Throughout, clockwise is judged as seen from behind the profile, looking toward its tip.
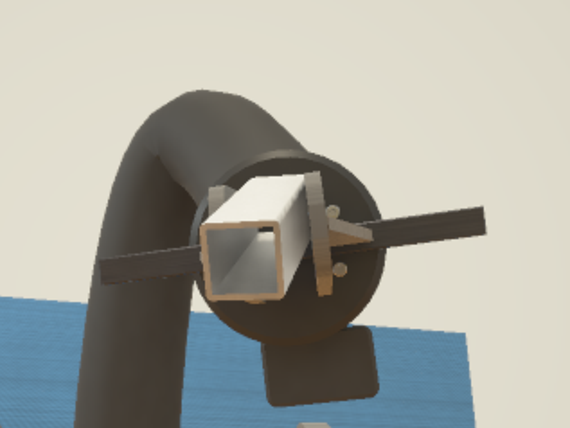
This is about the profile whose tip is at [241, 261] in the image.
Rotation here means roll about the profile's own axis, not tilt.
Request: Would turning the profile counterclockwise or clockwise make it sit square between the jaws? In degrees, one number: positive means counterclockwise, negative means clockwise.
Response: -3.6
